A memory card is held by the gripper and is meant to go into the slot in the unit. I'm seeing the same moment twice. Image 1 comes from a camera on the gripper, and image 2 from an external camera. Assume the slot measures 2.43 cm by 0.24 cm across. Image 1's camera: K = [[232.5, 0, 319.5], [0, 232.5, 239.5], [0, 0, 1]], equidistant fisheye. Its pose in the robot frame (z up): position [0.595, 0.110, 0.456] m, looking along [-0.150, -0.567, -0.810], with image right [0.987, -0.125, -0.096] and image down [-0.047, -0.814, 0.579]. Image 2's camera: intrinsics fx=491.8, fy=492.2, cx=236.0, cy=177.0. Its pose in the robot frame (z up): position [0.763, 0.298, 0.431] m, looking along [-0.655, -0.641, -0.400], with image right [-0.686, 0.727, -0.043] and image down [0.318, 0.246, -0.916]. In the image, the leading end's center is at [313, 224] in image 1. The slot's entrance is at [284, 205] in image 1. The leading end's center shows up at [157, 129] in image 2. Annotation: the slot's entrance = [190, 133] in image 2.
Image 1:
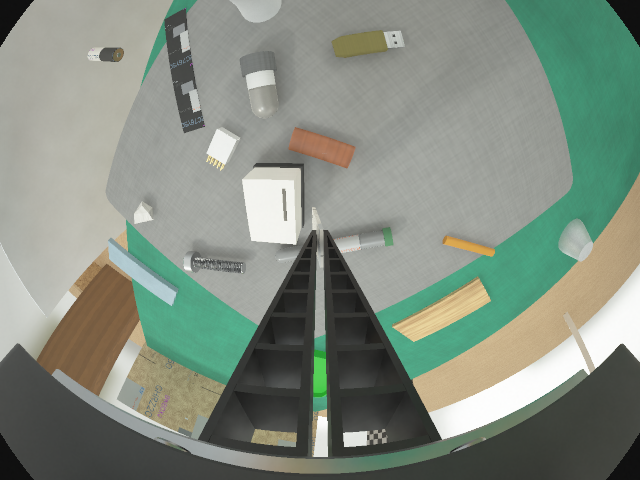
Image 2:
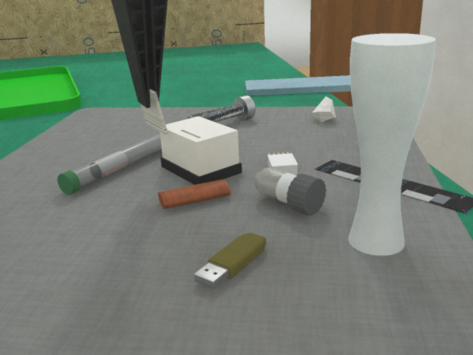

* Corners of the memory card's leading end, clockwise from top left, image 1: [311, 207], [315, 206], [315, 240], [312, 240]
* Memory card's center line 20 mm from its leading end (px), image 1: [318, 238]
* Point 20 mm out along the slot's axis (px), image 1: [277, 220]
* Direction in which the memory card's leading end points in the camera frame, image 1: [-0.16, -0.48, 0.86]
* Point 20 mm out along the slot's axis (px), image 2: [188, 106]
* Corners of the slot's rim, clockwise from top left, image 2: [179, 130], [182, 129], [201, 137], [198, 138]
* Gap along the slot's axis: 6.0 mm
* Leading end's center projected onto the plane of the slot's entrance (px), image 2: [158, 137]
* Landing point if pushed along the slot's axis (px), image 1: [314, 219]

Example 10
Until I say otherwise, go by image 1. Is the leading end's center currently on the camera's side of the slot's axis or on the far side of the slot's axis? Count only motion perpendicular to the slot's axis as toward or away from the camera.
Far side

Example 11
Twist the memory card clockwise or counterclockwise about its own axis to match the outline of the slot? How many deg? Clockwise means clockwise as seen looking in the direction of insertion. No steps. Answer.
Clockwise, 2.1°

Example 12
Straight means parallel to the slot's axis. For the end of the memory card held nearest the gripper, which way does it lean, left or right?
right

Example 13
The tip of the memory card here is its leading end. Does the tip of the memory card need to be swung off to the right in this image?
Yes.

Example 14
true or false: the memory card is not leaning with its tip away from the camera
false

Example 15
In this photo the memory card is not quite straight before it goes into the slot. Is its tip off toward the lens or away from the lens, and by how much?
Away from the lens, 11.0°
